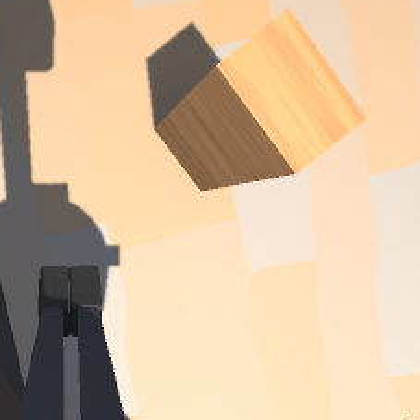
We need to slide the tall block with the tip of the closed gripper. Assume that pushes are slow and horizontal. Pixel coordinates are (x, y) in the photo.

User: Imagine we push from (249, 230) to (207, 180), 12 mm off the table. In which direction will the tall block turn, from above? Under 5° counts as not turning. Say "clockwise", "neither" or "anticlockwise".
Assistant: clockwise
